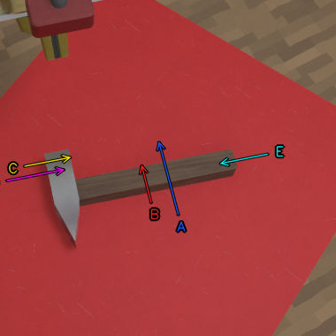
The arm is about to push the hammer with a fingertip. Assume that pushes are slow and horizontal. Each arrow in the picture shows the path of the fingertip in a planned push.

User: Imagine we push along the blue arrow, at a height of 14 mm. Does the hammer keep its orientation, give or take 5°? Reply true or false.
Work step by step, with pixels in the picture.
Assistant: The push goes from (178, 214) to (159, 142).
In the picture, it goes mostly up.
The center of mass is at (73, 189).
The push's line passes right of the center of mass.
Pushing up, right of the center of mass, turns it counterclockwise.
Answer: false
